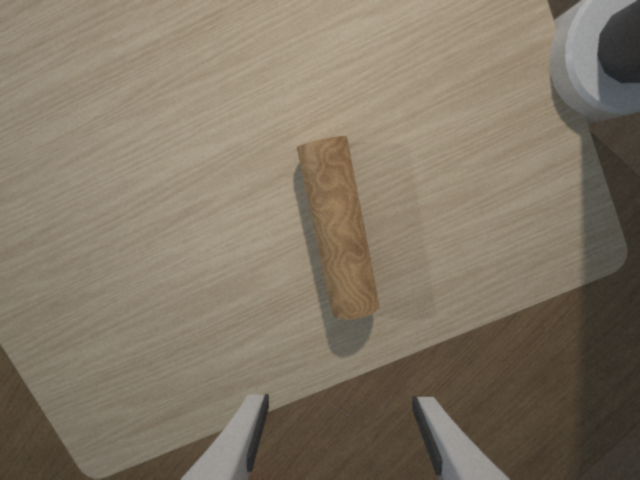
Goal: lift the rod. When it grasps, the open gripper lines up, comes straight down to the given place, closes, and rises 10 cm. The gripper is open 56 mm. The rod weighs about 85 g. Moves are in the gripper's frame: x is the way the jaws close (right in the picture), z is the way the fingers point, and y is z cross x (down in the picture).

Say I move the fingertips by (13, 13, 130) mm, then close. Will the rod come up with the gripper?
No.
